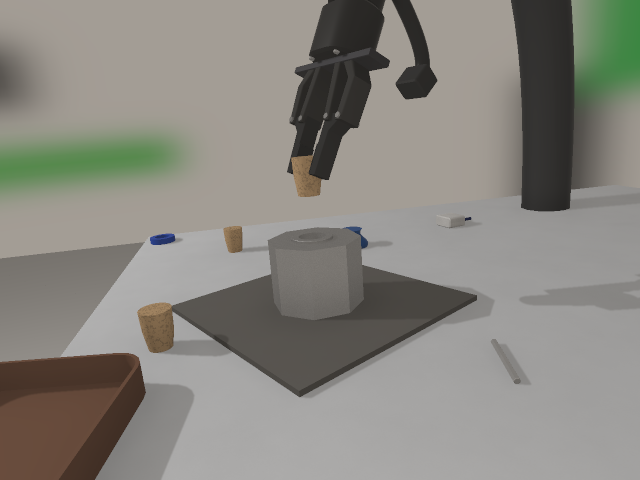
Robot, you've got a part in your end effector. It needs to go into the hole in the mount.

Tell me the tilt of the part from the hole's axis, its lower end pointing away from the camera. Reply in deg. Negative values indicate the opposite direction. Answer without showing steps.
0
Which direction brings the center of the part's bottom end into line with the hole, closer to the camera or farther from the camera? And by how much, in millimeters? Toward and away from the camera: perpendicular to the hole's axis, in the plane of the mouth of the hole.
Hard to tell from this view: somewhere between 10.0 mm closer and 5.0 mm farther. A closer look or another angle would help.
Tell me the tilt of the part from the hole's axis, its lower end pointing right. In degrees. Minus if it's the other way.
0
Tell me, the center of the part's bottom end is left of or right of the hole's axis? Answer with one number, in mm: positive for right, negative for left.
0.1
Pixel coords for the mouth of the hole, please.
(312, 235)
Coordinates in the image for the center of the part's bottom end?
(309, 195)
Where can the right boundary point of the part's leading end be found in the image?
(320, 194)
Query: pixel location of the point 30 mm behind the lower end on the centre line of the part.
(306, 159)
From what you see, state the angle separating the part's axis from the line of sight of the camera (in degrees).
81°
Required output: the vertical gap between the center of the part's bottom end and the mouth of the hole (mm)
35.7 mm
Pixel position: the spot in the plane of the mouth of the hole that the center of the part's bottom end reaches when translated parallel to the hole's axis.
(312, 235)
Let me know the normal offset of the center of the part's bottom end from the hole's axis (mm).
0.1 mm
